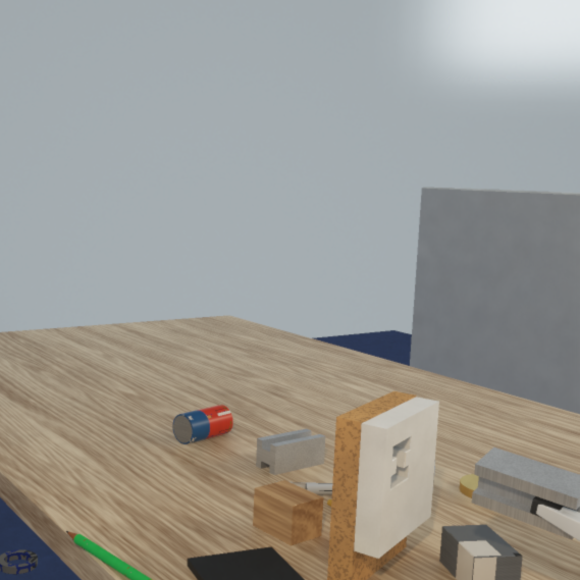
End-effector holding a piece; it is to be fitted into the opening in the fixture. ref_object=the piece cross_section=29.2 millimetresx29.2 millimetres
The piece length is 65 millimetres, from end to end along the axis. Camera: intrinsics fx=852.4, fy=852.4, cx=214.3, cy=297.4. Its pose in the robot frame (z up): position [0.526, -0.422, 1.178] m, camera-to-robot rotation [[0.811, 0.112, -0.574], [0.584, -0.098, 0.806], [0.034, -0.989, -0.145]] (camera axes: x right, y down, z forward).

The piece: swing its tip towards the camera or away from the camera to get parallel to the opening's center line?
towards

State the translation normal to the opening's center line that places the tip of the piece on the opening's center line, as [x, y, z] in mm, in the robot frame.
[0.0, -3.9, -3.7]

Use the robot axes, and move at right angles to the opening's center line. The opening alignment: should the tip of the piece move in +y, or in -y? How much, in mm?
4 mm -y

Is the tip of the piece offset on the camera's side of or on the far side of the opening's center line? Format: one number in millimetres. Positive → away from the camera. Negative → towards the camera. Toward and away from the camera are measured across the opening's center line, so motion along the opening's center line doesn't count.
+2

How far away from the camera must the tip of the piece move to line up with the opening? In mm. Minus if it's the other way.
-2

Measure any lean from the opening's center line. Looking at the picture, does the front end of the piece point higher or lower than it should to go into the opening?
higher

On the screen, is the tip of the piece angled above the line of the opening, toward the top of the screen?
Yes

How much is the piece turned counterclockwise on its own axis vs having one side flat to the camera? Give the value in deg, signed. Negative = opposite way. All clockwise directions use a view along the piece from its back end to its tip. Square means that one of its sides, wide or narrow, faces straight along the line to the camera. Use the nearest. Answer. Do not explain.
+31

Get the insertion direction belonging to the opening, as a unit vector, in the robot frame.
[-1.00, 0.00, 0.00]

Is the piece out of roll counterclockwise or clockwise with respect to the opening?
counterclockwise

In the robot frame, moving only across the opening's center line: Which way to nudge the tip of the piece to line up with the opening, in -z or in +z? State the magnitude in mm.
4 mm -z
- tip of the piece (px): (482, 474)
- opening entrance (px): (401, 462)
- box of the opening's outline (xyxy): [390, 437, 411, 488]
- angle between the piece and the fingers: 5 deg
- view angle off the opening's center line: 69 deg
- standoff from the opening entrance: 56 mm
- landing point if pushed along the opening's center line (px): (403, 456)
